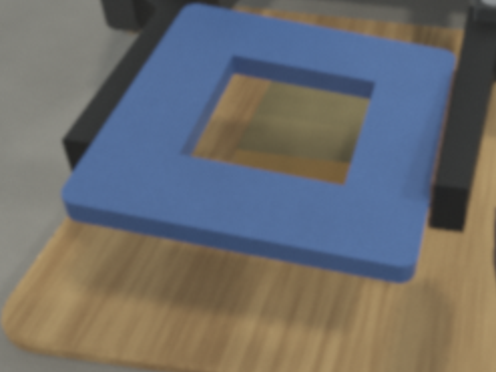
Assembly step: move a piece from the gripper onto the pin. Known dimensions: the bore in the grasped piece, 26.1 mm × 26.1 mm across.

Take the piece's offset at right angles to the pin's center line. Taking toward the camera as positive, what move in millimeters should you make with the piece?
-18.5 mm
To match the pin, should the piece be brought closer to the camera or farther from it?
Farther
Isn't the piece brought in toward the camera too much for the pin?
Yes
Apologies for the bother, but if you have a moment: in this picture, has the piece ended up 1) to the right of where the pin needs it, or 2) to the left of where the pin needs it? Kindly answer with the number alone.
2
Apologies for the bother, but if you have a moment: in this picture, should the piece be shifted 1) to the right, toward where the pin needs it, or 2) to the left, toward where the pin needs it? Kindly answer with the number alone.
1
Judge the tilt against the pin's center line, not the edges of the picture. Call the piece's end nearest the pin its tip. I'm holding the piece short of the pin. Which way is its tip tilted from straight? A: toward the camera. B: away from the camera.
B
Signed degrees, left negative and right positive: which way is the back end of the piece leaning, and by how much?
+4°
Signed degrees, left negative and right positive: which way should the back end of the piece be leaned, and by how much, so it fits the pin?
-4°
